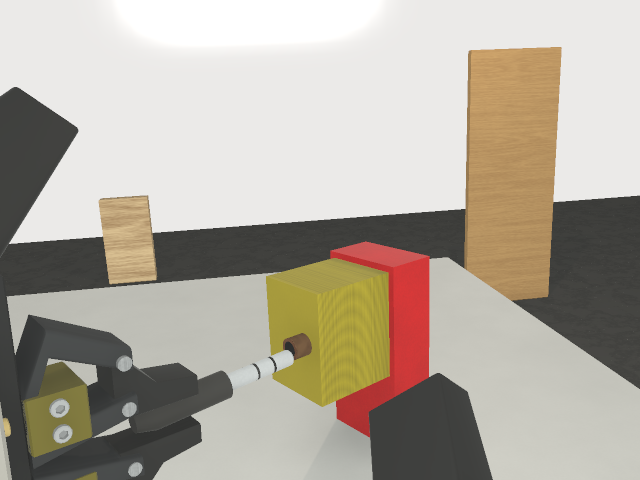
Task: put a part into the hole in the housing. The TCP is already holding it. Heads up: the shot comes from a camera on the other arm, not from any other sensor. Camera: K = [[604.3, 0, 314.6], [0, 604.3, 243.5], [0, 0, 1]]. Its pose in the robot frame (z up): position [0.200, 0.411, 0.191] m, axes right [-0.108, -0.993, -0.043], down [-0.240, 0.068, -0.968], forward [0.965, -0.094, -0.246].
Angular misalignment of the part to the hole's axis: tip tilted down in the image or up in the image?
Up

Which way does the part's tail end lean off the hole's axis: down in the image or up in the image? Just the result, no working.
Down

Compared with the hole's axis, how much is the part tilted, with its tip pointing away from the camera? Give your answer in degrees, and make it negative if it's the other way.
-1

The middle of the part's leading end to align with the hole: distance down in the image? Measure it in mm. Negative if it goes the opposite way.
-3

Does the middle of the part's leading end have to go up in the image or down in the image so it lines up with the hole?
Up

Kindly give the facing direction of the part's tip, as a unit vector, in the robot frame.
[0.55, -0.84, 0.04]

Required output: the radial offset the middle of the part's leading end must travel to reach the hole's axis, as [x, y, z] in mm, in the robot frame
[3.5, 2.3, 0.8]

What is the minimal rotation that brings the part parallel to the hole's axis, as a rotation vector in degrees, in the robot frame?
[2, 1, 0]

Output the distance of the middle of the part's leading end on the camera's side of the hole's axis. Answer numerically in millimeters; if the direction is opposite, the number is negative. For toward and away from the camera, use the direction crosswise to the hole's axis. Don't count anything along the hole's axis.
+3

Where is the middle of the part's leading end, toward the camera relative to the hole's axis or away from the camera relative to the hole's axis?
Toward
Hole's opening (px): (289, 349)
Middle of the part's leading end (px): (290, 356)
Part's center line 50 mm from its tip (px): (175, 405)
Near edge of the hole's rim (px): (294, 347)
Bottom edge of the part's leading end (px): (292, 361)
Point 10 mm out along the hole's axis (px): (269, 357)
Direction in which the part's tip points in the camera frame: [0.77, -0.22, 0.60]
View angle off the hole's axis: 58°
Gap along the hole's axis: 3 mm
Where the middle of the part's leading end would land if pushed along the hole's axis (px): (296, 354)
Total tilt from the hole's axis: 2°
